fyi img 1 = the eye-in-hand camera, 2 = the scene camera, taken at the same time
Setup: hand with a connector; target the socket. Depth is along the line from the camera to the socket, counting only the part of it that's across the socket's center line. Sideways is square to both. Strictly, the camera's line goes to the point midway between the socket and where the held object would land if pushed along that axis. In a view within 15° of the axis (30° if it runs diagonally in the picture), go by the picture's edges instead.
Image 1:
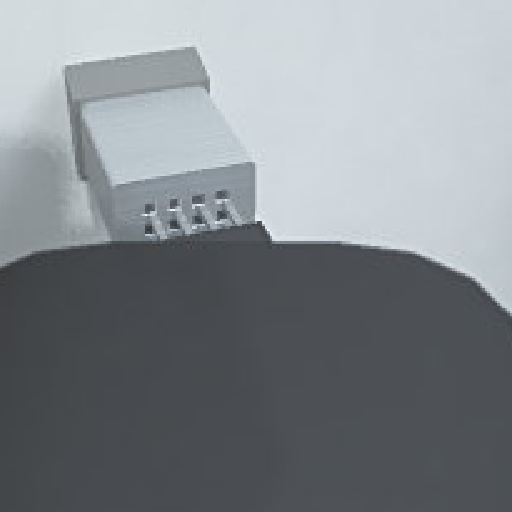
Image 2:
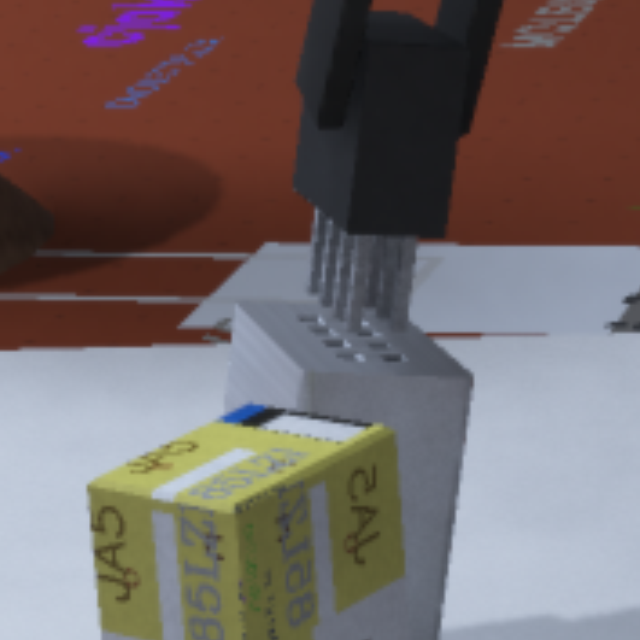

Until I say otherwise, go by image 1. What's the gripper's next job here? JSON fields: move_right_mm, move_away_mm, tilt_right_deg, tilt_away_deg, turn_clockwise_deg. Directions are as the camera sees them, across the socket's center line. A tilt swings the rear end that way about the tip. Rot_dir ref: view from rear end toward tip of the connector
{"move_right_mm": 0.0, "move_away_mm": 0.0, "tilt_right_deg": 0, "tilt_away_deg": 0, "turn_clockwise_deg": 0}

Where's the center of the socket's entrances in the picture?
(186, 212)

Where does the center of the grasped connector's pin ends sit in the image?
(190, 221)

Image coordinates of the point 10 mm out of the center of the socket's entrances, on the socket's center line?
(200, 240)

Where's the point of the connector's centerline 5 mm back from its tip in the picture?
(197, 235)

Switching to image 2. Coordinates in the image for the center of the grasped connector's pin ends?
(354, 311)

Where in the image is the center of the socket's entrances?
(351, 338)

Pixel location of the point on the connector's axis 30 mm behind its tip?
(387, 48)

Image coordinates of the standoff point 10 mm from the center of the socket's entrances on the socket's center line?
(362, 251)

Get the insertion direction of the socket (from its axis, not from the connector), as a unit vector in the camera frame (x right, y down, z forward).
[-0.08, 0.97, 0.24]

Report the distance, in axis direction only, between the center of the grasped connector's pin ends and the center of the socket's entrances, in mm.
3.1 mm

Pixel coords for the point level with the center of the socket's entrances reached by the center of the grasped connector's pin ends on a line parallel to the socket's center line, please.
(351, 338)

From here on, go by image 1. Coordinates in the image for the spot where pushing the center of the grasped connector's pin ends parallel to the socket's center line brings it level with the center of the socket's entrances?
(186, 212)

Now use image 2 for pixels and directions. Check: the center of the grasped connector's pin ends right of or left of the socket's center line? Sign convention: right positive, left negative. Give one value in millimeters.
0.0
